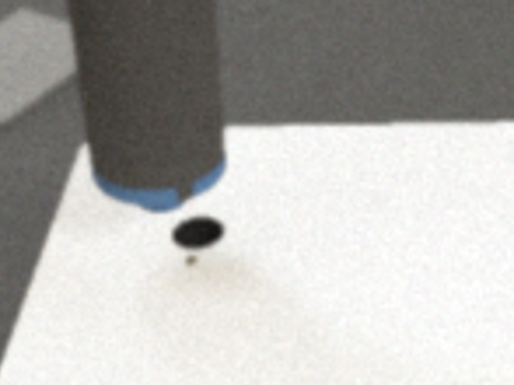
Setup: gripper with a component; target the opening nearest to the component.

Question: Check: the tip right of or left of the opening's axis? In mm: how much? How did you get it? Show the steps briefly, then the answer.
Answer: Tip at (162, 198), opening at (198, 232)
Gap along the axis ≈ 14.3 mm
Pushed straight in, it lands at (175, 266)
Its miss has a component of 27.9 px left
Scale that way ≈ 5.98 px/mm
Offset = 27.9 / 5.98 = 4.7 mm
So: 4.7 mm left
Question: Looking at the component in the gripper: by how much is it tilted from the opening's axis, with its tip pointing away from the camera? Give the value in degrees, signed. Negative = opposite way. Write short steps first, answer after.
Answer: Tip at (162, 198)
30 mm back along its center line: (144, 31)
If it were straight, that would be at (132, 36)
The difference has a component of 2.9 px away from the camera
At about 3.48 px/mm, that's 2.9 / 3.48 = 0.8 mm
Its back end leans asin(0.8 / 30) = 2° that way, so its tip points toward the camera
So: -2
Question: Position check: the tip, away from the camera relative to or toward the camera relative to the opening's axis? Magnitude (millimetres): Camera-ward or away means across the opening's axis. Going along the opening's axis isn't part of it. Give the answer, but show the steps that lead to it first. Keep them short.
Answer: Tip at (162, 198), opening at (198, 232)
Gap along the axis ≈ 14.3 mm
Pushed straight in, it lands at (175, 266)
Its miss has a component of 28.9 px toward the camera
Scale that way ≈ 3.76 px/mm
Offset = 28.9 / 3.76 = 7.7 mm
So: 7.7 mm toward
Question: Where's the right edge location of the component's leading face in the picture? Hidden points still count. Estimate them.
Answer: (188, 194)
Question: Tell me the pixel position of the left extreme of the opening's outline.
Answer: (170, 237)
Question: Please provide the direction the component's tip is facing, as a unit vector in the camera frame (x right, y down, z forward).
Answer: [0.02, 0.81, 0.59]
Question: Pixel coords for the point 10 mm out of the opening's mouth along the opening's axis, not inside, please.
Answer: (190, 186)
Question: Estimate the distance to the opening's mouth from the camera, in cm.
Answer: 23.9 cm
